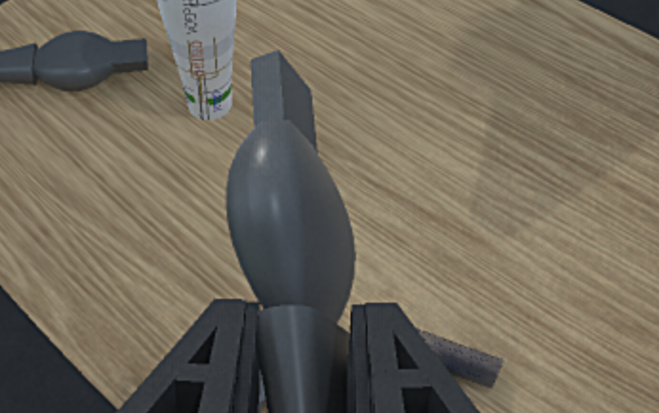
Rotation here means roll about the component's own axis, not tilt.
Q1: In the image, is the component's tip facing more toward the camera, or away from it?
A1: Away
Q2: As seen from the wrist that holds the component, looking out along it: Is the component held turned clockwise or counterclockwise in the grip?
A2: Counterclockwise
